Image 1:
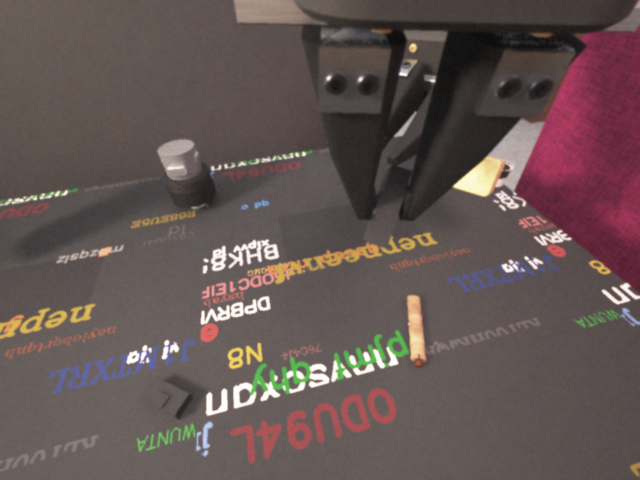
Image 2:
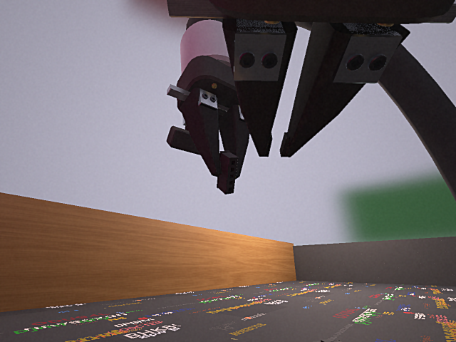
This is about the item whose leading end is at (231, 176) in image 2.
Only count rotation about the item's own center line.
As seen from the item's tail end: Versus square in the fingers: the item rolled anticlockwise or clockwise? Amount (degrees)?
16° clockwise

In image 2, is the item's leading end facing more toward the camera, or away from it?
Toward
